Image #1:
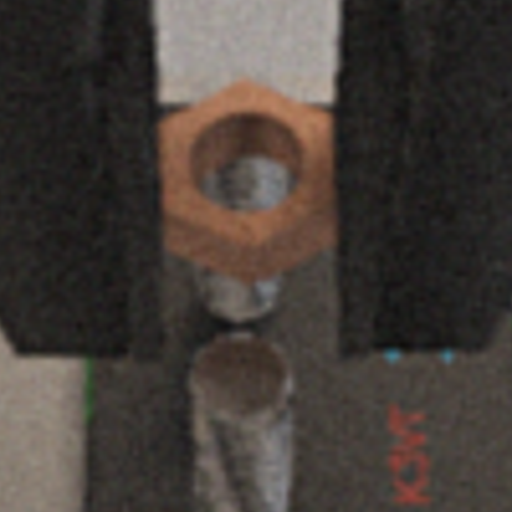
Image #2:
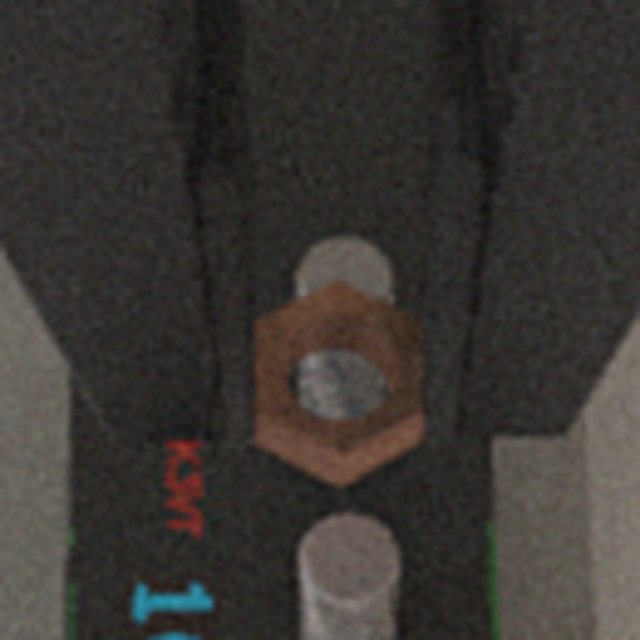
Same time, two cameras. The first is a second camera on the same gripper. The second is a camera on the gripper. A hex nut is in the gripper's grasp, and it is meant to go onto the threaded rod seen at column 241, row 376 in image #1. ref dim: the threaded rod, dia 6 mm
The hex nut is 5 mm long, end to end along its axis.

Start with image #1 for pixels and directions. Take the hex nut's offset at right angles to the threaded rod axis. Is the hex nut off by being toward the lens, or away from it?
Away from the lens, 9.5 mm.
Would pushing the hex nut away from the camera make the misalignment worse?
Yes
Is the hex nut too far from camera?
Yes
